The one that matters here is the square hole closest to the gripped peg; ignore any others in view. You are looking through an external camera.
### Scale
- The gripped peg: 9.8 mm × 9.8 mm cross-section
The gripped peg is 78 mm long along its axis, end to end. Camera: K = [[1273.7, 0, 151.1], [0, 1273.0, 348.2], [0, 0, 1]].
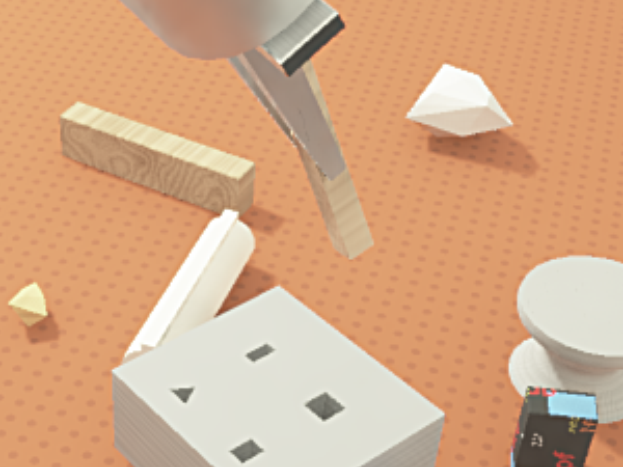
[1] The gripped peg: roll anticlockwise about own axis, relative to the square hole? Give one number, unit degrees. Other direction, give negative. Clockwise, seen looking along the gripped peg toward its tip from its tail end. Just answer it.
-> -8
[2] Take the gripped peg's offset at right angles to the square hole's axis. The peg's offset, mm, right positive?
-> 3 mm
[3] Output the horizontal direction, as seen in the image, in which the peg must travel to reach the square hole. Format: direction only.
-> left
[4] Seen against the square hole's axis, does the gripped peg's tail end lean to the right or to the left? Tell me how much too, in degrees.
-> left, 21°
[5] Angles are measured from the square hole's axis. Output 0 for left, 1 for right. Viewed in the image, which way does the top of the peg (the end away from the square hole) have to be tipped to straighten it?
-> 1
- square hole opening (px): [324, 406]
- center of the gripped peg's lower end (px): [354, 247]
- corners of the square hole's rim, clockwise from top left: [303, 404], [325, 391], [346, 408], [323, 421]
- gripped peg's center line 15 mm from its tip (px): [341, 212]
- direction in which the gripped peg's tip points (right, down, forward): [0.36, 0.69, 0.62]
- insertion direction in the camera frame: [0.01, 0.74, 0.67]
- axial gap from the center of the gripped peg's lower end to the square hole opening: 75 mm
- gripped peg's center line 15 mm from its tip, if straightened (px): [358, 210]
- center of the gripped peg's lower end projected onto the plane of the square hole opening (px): [333, 406]
